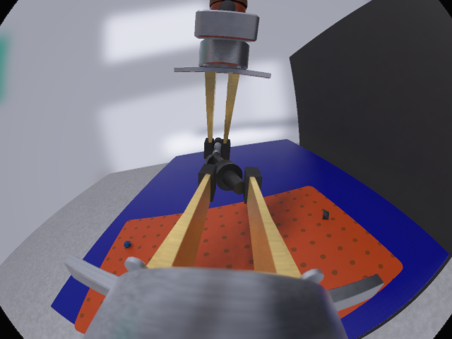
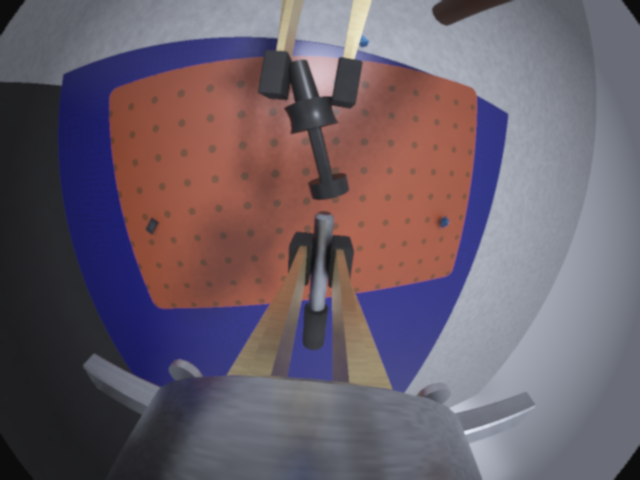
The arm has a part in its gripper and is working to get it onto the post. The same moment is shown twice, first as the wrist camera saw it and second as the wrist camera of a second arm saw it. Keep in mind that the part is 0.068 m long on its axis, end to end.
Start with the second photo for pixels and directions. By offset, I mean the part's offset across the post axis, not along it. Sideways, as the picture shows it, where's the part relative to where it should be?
Too far right
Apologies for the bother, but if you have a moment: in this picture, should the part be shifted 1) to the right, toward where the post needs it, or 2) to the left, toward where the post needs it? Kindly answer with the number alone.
2
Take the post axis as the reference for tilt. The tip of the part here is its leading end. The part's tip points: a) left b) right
b
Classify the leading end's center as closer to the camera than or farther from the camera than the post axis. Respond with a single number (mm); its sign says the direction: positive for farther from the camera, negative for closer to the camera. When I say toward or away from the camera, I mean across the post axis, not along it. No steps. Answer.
6.5
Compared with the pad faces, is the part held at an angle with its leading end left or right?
Right
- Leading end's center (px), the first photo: (214, 162)
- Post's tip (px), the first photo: (216, 154)
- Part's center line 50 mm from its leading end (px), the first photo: (231, 179)
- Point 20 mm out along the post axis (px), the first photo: (215, 159)
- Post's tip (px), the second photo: (324, 213)
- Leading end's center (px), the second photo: (330, 193)
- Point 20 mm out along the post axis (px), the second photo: (328, 172)
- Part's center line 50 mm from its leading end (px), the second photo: (306, 95)
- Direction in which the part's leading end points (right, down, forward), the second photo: [0.23, 0.89, 0.40]
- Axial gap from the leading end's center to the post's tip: 8.3 mm
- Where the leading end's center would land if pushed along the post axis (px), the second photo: (329, 209)
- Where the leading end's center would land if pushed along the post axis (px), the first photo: (214, 160)
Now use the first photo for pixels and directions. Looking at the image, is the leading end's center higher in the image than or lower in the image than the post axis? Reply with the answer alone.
Lower
